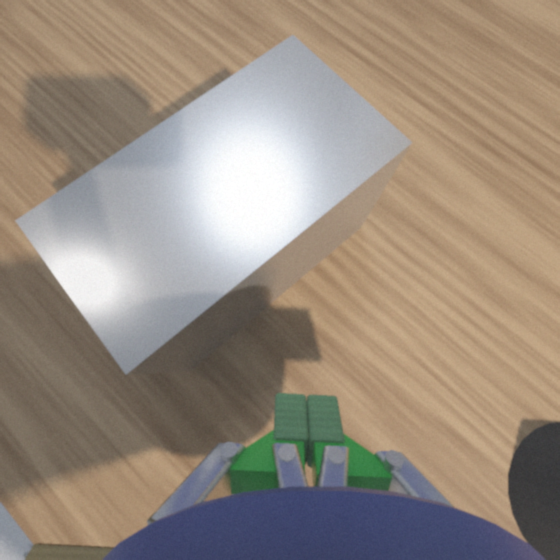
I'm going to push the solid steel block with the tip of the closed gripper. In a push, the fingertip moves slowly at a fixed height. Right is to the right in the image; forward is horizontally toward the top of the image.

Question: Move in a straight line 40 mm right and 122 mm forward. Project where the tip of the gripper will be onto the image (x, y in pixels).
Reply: (392, 102)

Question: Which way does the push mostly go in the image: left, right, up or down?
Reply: up

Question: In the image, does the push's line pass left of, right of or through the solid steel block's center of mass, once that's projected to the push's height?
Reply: Right of it

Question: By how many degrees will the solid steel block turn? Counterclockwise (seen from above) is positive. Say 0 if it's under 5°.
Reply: 22

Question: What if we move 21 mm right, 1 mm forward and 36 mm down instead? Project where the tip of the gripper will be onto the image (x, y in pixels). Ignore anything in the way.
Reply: (346, 395)

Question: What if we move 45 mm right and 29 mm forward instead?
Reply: (430, 320)

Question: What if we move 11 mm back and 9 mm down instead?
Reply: (303, 437)

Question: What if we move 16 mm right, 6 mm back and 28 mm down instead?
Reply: (338, 416)

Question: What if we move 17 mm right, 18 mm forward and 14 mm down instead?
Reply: (345, 354)

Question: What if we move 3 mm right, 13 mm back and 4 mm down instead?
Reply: (314, 448)

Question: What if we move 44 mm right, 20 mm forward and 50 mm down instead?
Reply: (385, 353)

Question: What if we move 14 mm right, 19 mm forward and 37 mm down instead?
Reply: (327, 353)
